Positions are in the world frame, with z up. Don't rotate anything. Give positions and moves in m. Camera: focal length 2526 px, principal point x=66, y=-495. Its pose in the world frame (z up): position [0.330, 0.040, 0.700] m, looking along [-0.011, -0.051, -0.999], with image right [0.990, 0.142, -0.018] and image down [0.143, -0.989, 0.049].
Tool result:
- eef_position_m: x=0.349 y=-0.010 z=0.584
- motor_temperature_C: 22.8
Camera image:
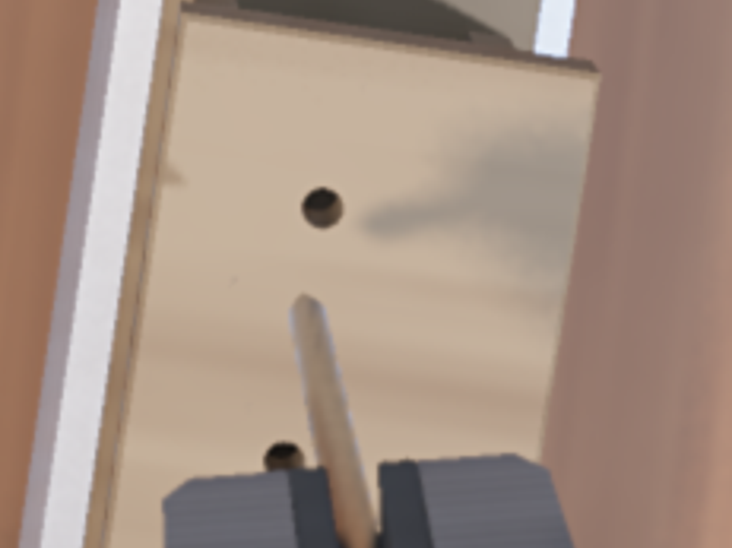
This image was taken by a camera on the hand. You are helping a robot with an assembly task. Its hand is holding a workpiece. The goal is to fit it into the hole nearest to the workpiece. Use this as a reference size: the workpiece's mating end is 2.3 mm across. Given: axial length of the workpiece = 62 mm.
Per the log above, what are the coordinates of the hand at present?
x=0.349 y=-0.010 z=0.584
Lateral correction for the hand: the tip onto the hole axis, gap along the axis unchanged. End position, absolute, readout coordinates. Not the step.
x=0.351 y=-0.008 z=0.584
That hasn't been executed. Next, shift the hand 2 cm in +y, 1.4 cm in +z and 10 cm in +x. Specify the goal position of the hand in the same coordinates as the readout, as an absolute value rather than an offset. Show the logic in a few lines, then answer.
Now at x=0.349 y=-0.010 z=0.584
Move by x=0.100 y=0.020 z=0.014
x: 0.349 + 0.100 = 0.449
y: -0.010 + 0.020 = 0.010
z: 0.584 + 0.014 = 0.598
Answer: x=0.449 y=0.010 z=0.598
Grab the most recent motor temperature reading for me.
22.8 C
